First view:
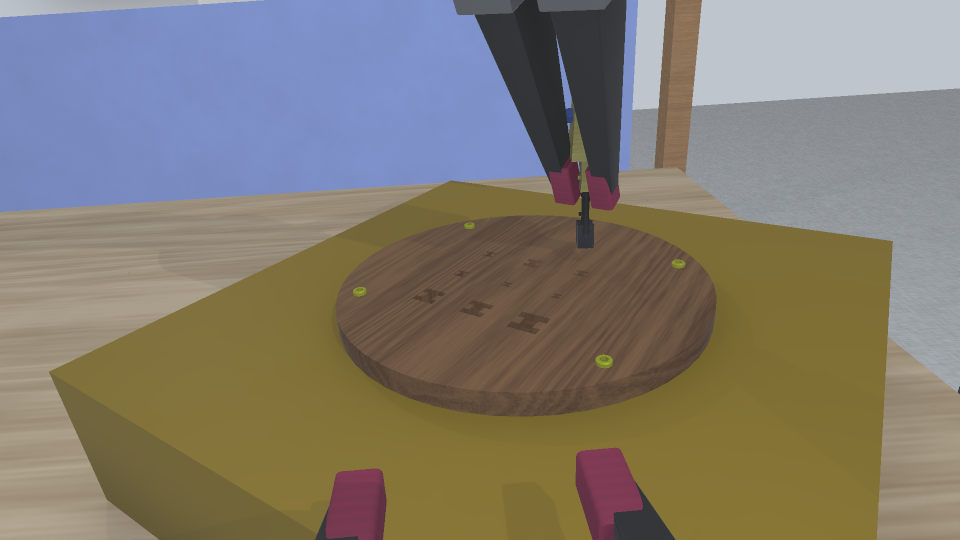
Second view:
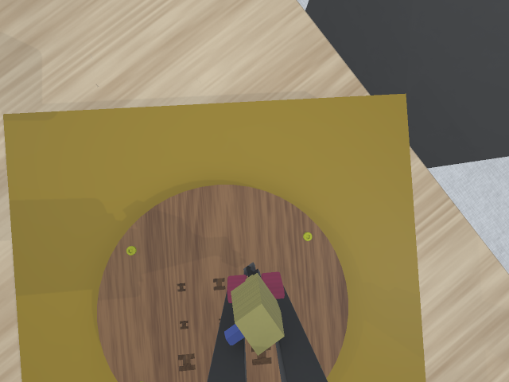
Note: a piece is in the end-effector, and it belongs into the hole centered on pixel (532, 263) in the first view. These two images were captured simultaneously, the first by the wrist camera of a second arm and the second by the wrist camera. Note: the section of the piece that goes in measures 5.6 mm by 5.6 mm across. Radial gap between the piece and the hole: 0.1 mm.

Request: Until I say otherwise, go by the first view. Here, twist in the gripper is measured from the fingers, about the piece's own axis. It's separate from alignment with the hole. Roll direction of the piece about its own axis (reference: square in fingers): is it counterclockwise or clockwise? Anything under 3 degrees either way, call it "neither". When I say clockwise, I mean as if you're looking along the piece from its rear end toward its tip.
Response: Counterclockwise

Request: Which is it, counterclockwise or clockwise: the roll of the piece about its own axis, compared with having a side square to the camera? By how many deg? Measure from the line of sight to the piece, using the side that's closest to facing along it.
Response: Unclear from this view: somewhere between 1 degree counterclockwise and 31 degrees counterclockwise. I'd look again from closer, or from another side.

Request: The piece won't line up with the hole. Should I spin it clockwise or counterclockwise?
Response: Spin it 31° clockwise.

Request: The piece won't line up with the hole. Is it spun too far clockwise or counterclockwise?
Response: It's spun 31° too far counterclockwise.

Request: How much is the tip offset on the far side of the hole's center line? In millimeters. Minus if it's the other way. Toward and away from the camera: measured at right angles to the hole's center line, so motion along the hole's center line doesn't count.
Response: -0.2
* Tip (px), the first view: (584, 245)
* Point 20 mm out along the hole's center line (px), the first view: (531, 211)
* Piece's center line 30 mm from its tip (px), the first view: (586, 162)
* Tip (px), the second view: (251, 269)
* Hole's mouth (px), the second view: (219, 284)
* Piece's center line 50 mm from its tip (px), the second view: (259, 325)
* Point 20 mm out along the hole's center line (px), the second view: (214, 301)
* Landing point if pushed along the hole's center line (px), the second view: (251, 265)
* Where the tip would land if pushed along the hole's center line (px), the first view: (584, 263)
